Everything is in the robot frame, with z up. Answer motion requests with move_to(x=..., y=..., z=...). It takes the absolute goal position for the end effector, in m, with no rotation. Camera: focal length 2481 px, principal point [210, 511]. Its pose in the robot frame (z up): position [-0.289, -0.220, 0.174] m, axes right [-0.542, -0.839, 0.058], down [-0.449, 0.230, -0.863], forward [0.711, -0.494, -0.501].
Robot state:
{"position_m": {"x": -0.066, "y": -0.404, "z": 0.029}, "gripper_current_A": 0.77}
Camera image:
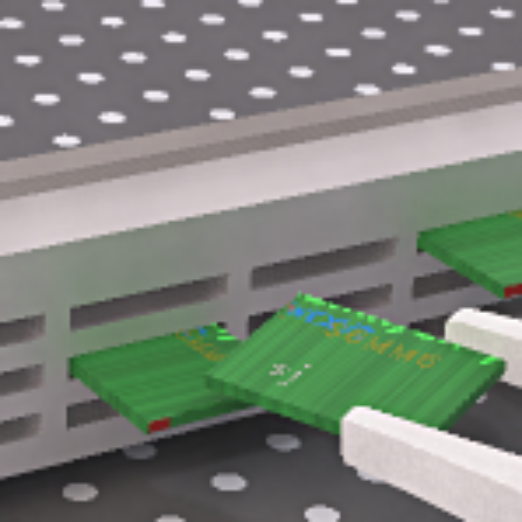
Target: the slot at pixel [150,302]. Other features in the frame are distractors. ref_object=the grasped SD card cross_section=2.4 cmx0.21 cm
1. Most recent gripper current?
0.77 A

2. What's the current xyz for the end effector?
{"x": -0.066, "y": -0.404, "z": 0.029}

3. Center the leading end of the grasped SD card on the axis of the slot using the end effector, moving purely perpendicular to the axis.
move_to(x=-0.066, y=-0.397, z=0.029)
